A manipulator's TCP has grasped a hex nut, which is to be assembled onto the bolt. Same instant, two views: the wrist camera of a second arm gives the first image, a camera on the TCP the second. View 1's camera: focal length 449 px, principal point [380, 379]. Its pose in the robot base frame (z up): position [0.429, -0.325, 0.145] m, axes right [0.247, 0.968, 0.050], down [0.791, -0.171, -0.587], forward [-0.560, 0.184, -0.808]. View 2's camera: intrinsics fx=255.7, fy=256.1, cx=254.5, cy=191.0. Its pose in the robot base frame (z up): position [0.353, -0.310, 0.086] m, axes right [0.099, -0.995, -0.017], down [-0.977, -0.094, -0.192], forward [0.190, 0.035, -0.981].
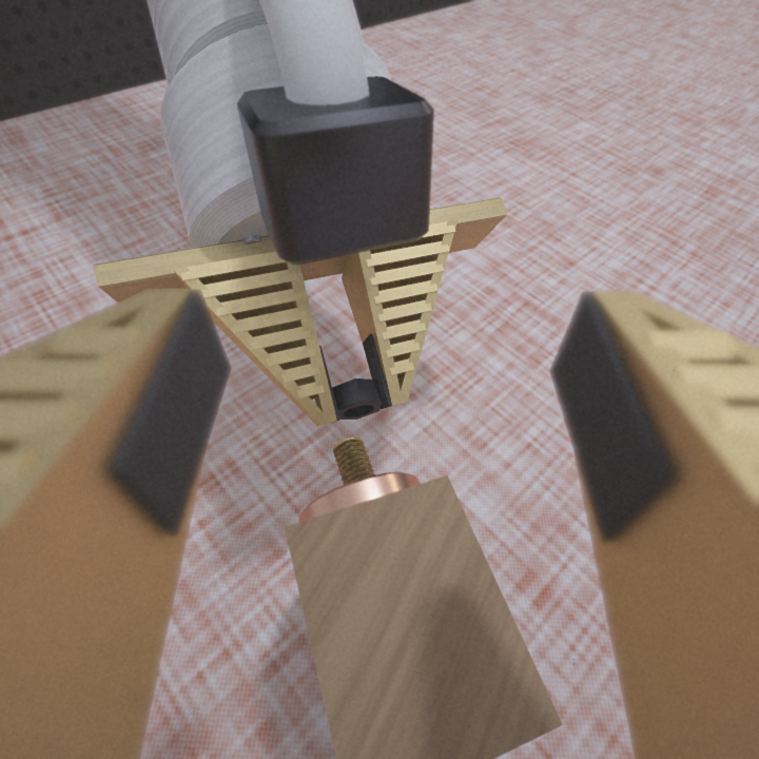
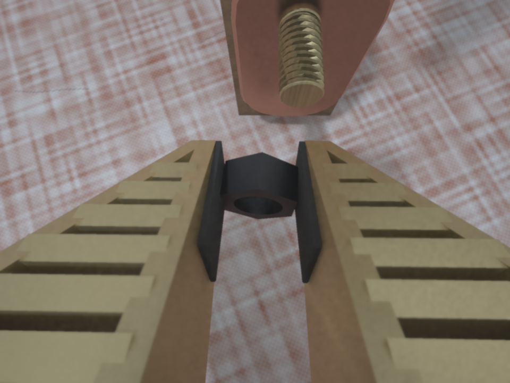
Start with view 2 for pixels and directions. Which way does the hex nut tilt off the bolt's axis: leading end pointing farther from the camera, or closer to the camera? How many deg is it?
13° farther
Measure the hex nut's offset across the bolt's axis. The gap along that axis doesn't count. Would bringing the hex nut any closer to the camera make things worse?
No
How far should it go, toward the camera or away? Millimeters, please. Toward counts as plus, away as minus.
+5 mm
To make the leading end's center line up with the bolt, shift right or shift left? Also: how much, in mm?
7 mm right
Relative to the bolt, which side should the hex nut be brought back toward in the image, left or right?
Right
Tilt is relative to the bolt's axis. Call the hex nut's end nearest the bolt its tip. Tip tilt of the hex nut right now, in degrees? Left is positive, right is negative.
-4°
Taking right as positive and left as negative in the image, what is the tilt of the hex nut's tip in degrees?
4°
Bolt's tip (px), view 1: [347, 445]
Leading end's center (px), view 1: [358, 411]
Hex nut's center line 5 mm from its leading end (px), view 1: [355, 394]
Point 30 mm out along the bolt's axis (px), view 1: [316, 354]
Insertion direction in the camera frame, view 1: [0.33, 0.77, -0.54]
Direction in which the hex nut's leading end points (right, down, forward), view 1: [0.23, 0.90, -0.36]
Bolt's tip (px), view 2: [301, 96]
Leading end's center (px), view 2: [261, 172]
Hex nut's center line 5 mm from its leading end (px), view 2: [259, 197]
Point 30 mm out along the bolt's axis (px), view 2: [306, 277]
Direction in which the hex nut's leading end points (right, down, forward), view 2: [0.10, -0.91, 0.41]
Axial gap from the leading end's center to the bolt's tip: 12 mm
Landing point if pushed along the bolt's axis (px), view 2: [261, 113]
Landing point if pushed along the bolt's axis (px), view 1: [373, 448]
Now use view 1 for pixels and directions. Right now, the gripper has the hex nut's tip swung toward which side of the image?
Left
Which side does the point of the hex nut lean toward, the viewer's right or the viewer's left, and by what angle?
The viewer's left, 7°
